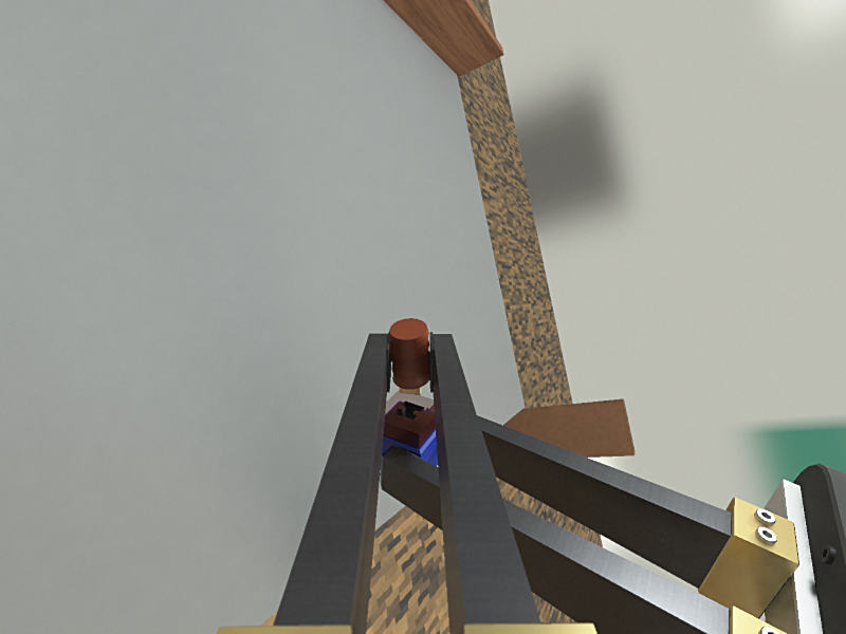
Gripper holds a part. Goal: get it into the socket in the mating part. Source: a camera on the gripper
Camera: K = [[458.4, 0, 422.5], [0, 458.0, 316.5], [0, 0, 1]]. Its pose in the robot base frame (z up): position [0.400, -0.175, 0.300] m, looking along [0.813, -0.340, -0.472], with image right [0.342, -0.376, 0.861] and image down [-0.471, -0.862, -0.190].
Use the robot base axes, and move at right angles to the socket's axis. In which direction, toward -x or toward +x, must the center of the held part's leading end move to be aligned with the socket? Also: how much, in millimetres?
+x, 0.6 mm
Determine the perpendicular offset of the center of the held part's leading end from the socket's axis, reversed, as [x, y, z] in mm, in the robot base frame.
[0.6, 0.7, -1.8]
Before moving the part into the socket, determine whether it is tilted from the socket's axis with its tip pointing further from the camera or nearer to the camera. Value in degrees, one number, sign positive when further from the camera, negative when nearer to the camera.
+5
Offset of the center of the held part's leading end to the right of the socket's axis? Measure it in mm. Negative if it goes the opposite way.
+1.6
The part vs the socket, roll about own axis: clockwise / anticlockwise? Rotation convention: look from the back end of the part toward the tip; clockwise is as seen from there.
anticlockwise
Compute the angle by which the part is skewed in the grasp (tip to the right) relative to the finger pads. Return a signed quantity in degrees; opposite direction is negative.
+4
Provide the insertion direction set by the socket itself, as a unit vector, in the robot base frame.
[-0.08, -0.93, -0.37]
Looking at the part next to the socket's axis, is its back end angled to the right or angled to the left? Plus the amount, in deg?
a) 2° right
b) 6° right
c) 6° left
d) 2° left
d
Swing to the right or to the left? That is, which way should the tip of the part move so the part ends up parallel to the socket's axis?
left
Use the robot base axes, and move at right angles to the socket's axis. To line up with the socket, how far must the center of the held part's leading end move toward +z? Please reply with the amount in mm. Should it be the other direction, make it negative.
-1.8
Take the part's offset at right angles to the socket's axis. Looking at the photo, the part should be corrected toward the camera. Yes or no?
No
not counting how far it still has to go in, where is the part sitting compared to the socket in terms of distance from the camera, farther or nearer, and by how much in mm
nearer, 1.2 mm
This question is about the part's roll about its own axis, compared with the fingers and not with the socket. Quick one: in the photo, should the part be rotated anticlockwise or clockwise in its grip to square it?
It should be rotated anticlockwise in its grip.
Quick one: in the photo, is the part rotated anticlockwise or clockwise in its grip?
It's rotated clockwise in its grip.
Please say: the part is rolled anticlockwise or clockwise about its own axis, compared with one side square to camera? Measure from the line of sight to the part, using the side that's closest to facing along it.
clockwise
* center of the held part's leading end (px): (412, 387)
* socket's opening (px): (408, 409)
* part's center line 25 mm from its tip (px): (408, 330)
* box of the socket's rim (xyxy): [394, 401, 423, 419]
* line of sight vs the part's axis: 51°
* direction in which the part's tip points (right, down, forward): [0.04, 0.86, 0.51]
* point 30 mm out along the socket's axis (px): (407, 340)
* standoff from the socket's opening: 10.8 mm
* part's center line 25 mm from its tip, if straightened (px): (411, 327)
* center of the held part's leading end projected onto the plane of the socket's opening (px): (412, 411)
